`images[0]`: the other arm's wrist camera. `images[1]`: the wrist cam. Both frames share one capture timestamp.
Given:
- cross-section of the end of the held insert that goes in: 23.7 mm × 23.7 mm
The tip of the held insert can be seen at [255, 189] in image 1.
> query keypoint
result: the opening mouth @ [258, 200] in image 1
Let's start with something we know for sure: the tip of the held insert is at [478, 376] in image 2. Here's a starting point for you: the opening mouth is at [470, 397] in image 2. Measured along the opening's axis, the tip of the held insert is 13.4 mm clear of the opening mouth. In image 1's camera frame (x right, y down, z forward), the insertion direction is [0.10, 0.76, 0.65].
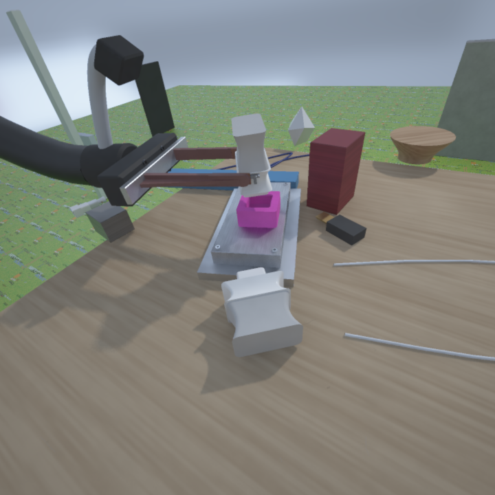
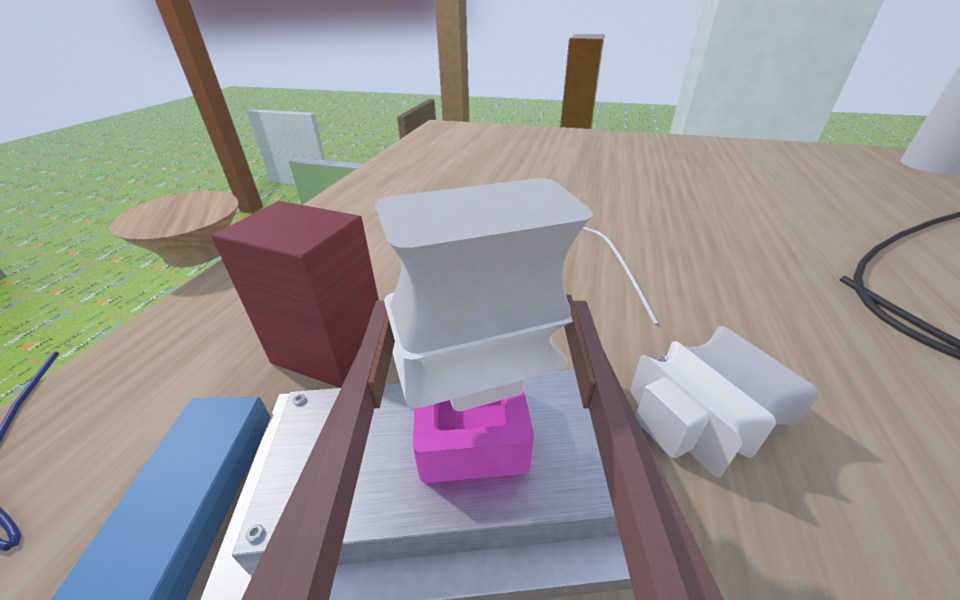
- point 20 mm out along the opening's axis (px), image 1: [257, 182]
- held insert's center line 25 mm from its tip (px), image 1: [252, 165]
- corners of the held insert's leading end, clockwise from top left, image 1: [242, 186], [265, 182], [268, 194], [244, 197]
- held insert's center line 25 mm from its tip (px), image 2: [479, 320]
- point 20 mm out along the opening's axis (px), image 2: [468, 358]
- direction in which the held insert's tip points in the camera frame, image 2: [-0.02, 0.78, 0.62]
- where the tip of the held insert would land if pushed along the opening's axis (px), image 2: [478, 402]
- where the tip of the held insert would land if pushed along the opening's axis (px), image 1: [256, 202]
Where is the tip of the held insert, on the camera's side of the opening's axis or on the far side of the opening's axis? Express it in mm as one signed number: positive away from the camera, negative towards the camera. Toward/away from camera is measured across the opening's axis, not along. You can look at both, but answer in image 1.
-2
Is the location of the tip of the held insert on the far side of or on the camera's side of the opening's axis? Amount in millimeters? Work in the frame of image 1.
camera's side, 2 mm
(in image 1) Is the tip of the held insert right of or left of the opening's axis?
left
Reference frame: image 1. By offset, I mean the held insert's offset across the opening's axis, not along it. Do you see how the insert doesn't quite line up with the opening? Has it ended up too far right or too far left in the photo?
It's ended up too far left.
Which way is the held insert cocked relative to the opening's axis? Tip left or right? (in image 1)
right
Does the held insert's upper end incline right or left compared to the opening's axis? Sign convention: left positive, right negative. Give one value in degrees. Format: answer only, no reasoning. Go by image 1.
2
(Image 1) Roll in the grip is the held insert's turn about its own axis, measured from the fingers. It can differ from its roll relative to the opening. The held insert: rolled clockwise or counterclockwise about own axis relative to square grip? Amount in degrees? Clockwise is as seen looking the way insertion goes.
counterclockwise, 20°
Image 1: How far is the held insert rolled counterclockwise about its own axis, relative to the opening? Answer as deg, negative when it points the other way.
15
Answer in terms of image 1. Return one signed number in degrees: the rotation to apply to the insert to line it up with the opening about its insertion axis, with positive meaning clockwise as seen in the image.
15
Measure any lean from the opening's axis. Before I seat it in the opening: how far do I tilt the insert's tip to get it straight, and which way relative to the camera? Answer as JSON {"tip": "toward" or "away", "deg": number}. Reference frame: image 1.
{"tip": "toward", "deg": 2}
